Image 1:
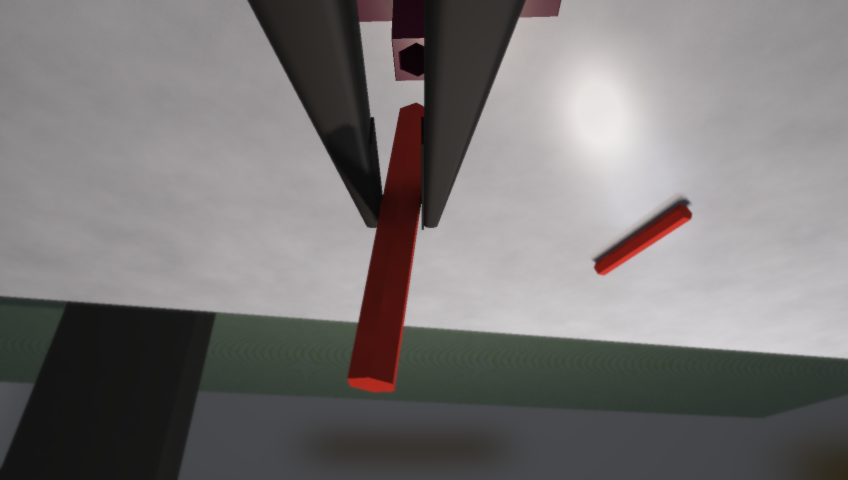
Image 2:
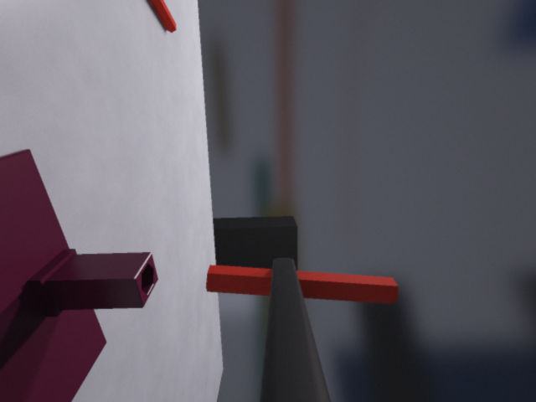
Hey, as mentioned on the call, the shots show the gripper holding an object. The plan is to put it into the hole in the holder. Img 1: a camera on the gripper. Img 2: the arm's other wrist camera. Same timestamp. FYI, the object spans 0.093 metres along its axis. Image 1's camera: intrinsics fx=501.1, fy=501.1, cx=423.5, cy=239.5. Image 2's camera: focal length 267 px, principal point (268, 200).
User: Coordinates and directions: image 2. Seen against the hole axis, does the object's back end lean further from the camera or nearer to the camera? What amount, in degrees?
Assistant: further, 4°

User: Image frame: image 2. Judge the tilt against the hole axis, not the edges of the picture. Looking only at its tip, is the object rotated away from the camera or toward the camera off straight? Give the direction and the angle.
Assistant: Toward the camera, 4°

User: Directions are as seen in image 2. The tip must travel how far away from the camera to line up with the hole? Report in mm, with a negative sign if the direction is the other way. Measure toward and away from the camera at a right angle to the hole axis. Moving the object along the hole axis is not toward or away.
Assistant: +1

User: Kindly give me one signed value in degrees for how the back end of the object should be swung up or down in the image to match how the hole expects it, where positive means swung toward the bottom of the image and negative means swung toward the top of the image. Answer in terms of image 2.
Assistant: -5°

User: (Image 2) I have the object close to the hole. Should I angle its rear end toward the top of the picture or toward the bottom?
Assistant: Top

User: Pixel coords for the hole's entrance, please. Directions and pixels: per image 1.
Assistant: (417, 60)

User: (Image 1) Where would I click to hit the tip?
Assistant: (416, 116)

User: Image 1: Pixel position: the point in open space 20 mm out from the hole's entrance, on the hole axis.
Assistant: (416, 97)

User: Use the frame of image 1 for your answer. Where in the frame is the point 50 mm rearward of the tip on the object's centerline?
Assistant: (395, 238)

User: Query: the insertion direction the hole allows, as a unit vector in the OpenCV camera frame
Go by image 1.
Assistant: [0.00, -0.86, 0.52]

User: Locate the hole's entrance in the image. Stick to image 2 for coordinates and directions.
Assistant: (148, 278)

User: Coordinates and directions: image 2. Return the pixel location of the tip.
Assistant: (208, 278)

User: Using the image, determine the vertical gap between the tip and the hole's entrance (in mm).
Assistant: 30 mm

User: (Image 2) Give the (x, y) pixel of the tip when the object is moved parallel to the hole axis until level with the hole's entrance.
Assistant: (147, 279)

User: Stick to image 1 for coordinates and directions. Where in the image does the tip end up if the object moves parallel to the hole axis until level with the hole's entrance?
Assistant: (417, 58)
